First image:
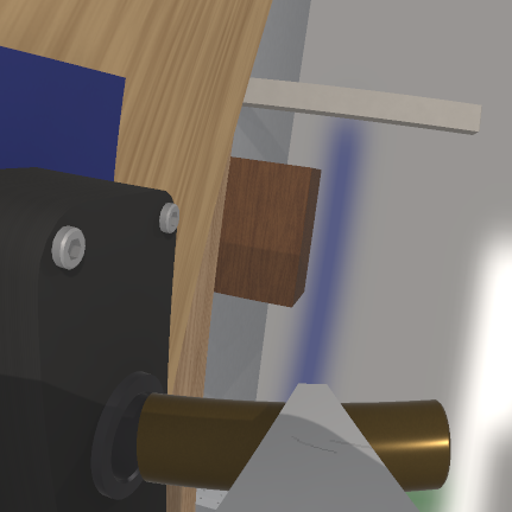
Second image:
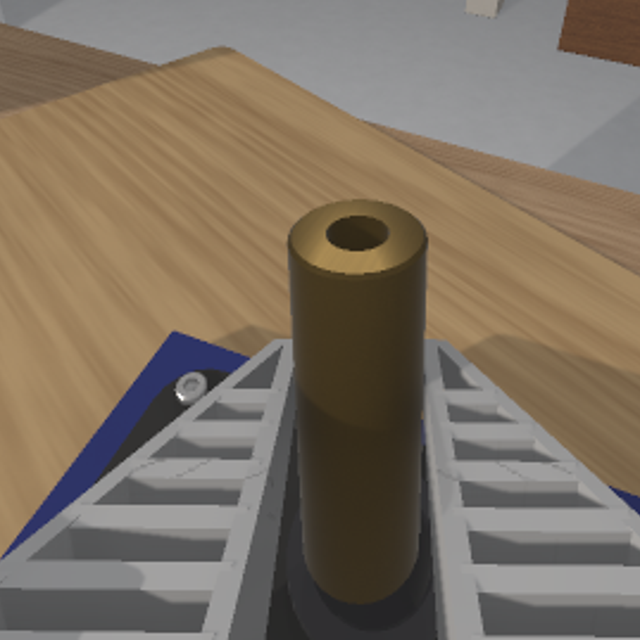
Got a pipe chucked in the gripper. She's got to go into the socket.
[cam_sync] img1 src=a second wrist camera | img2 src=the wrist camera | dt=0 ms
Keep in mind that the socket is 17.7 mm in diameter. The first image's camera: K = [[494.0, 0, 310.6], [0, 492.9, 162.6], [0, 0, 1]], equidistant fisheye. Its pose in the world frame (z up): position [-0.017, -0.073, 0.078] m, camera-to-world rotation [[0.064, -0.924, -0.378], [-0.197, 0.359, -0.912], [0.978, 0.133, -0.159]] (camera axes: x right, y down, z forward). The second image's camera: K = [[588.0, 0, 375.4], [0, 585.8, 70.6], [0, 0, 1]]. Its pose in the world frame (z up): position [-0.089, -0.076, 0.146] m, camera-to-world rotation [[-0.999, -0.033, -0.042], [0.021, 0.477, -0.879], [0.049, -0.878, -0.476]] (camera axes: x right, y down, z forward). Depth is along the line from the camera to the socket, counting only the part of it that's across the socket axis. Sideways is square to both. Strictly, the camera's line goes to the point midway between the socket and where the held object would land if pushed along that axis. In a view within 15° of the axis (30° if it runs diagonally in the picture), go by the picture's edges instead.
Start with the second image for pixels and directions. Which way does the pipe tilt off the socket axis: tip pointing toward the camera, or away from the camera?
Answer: toward
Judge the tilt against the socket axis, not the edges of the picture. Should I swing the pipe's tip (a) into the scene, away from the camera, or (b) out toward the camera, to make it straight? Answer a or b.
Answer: a
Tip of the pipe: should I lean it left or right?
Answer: Left.
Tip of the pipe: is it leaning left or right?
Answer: Right.
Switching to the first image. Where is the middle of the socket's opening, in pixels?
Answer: (136, 438)
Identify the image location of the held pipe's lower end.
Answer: (151, 437)
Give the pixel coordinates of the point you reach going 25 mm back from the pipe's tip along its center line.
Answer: (291, 448)
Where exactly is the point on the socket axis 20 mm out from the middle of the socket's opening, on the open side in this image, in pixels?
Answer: (239, 468)
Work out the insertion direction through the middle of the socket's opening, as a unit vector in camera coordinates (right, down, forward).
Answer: [-0.98, -0.13, 0.16]
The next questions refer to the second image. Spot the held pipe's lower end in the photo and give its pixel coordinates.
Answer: (361, 537)
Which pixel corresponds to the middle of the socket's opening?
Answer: (373, 549)
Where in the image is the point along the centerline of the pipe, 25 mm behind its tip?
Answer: (359, 402)
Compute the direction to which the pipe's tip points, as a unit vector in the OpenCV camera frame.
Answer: [0.00, 0.96, 0.30]
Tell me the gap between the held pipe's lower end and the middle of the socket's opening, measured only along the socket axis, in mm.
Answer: 3
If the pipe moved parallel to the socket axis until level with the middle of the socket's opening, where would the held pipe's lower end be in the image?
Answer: (360, 548)
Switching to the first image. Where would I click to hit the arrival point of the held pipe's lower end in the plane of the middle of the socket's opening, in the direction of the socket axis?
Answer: (134, 431)
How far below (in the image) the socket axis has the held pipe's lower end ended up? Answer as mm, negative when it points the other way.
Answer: -1
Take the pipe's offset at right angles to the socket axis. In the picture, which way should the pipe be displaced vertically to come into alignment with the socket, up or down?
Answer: Down
